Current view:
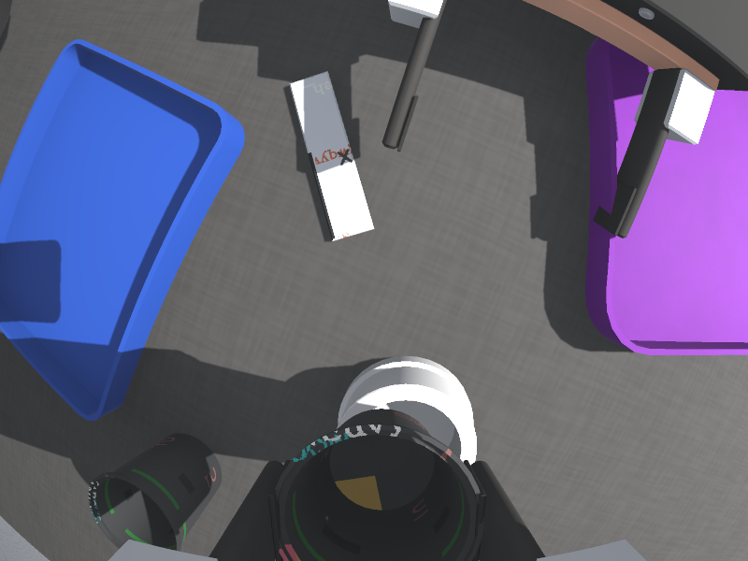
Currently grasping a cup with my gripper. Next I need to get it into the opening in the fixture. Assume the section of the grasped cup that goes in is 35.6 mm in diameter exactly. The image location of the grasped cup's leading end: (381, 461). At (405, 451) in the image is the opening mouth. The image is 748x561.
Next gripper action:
Swing the cup's tail end 14° farther from the camera, pivoting on its leading end. Move the cup 7 mm right. Then guide it straight in.
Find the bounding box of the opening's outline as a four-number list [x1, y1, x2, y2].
[349, 400, 461, 497]
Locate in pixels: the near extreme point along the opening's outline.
(409, 400)
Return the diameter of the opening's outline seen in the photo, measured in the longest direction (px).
111 px
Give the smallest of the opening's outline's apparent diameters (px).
96 px
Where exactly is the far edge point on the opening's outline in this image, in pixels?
(401, 497)
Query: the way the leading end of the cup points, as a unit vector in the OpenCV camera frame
[0.03, 0.16, 0.99]
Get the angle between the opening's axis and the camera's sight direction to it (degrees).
28°
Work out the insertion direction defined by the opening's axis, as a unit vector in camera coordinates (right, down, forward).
[0.07, -0.08, 0.99]
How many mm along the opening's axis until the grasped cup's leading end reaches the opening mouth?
7 mm
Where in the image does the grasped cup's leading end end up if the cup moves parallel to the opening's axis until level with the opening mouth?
(383, 451)
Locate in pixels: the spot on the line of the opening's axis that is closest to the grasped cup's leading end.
(405, 462)
